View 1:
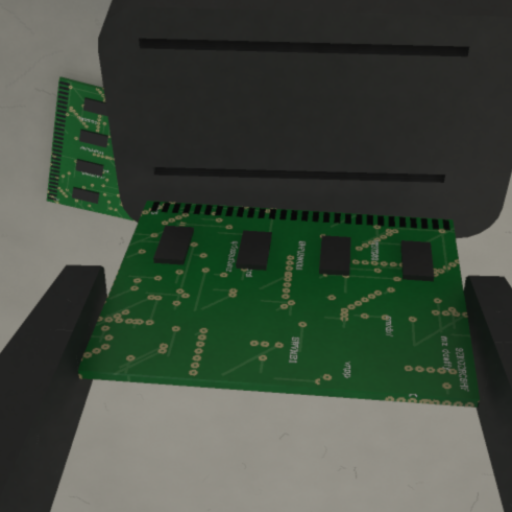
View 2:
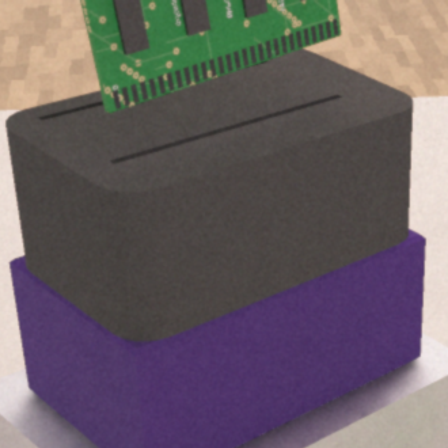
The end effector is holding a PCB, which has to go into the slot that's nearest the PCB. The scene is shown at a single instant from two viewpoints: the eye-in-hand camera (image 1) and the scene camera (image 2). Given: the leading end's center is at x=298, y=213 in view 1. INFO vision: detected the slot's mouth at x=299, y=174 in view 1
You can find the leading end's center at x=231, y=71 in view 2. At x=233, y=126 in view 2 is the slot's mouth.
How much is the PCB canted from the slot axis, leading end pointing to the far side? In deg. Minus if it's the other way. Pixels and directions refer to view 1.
+7
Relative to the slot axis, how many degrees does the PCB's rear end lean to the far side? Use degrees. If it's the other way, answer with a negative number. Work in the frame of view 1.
-7
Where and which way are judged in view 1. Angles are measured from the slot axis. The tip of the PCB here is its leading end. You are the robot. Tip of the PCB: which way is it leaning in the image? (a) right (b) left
a
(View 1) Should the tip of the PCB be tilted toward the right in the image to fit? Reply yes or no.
no
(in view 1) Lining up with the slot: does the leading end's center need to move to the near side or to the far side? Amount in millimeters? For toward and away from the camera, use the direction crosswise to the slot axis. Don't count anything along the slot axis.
0.1 mm to the near side
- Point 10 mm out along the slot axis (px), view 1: x=298, y=206
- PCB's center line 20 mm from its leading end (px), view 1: x=290, y=274
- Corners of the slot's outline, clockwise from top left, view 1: x=155, y=167, x=442, y=174, x=441, y=182, x=156, y=175
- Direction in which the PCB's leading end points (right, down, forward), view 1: [0.08, -0.62, 0.78]
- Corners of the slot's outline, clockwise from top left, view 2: x=111, y=160, x=335, y=94, x=341, y=97, x=116, y=163
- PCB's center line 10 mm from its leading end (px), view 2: x=222, y=22
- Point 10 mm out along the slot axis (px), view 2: x=231, y=81
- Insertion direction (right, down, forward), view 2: [-0.06, 0.85, 0.53]
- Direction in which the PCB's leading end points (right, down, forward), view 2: [0.07, 0.87, 0.49]
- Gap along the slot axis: 12.1 mm
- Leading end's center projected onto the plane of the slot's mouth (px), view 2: x=233, y=126
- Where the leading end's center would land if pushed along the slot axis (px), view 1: x=298, y=175
